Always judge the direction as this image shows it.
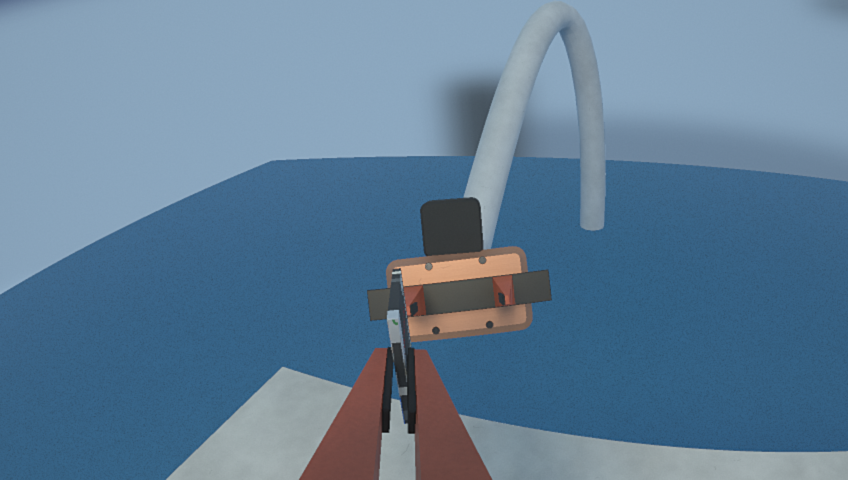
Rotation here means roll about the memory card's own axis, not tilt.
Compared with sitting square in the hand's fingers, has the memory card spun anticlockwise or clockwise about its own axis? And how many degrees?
9° anticlockwise
